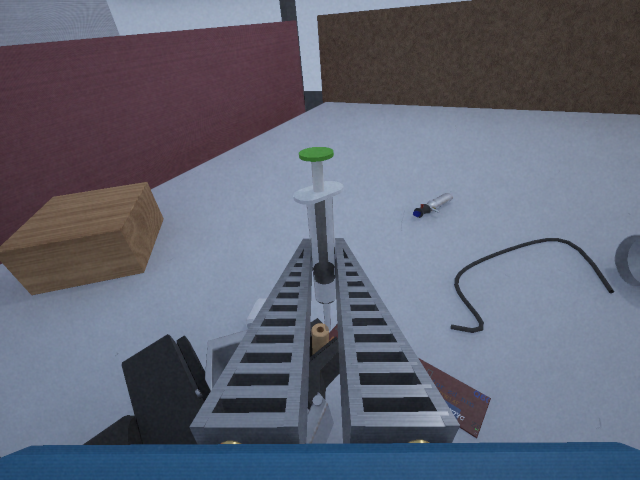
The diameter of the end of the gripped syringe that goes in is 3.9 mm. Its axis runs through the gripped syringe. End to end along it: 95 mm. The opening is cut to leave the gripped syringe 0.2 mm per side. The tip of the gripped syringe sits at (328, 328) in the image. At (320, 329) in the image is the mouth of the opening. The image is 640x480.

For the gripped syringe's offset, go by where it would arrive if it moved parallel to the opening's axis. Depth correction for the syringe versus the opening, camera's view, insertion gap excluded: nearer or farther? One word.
farther
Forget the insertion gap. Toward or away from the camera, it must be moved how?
Away from the camera
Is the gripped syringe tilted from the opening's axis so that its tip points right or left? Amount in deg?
2.8° right
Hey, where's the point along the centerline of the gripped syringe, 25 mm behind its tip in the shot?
(325, 293)
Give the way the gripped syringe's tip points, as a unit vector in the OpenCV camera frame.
[0.06, 0.84, 0.54]
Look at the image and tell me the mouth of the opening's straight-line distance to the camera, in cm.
17.5 cm
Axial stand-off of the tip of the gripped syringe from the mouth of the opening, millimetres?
5.7 mm
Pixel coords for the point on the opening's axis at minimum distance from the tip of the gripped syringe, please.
(320, 322)
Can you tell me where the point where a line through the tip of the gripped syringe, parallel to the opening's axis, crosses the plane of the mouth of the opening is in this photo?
(328, 335)
